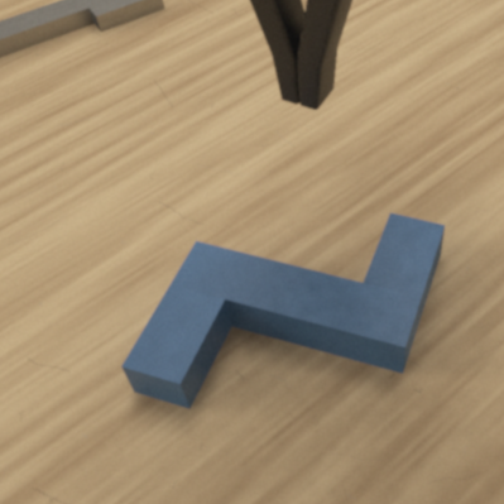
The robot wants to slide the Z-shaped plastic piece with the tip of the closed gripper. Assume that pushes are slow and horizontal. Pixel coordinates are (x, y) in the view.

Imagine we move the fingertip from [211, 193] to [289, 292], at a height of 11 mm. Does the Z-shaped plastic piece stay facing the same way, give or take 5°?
No
